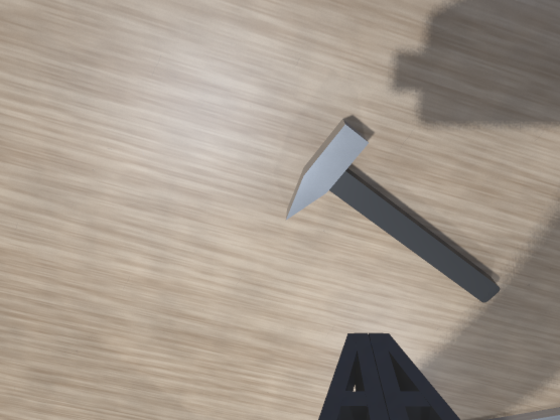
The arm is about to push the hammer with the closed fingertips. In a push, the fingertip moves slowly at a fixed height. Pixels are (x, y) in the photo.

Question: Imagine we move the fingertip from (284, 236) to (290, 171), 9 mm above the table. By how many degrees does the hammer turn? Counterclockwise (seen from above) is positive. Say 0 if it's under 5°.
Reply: -30
